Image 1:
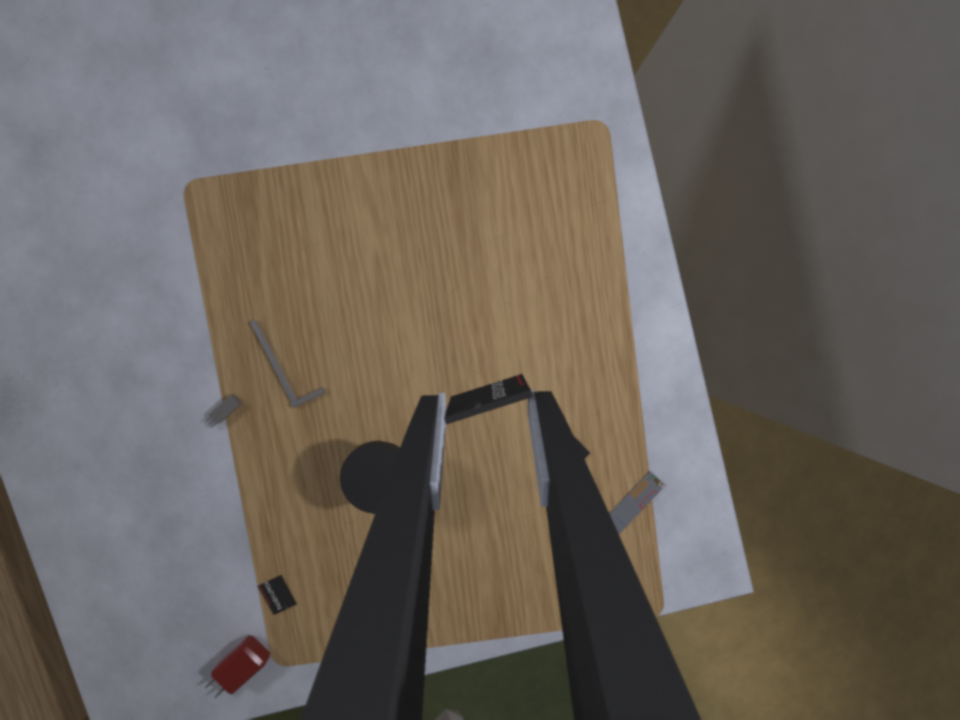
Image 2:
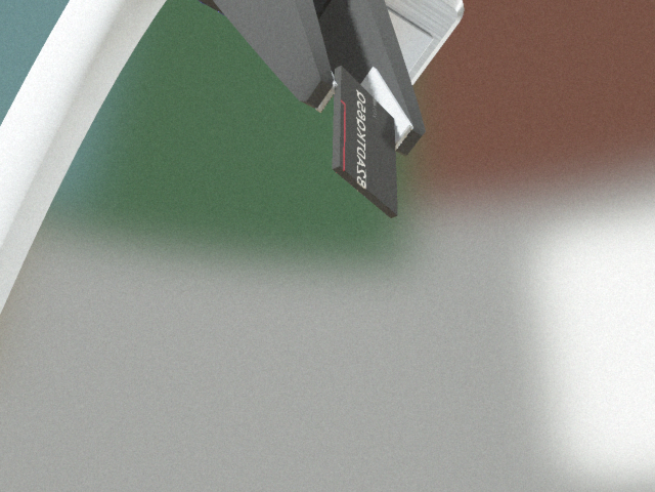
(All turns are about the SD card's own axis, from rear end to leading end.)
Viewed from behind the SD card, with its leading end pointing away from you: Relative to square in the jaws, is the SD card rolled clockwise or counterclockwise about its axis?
Counterclockwise

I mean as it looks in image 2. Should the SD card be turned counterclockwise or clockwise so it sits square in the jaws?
Counterclockwise

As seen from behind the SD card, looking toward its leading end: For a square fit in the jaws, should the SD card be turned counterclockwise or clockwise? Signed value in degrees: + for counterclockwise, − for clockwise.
-16

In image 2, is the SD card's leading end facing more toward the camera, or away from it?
Toward
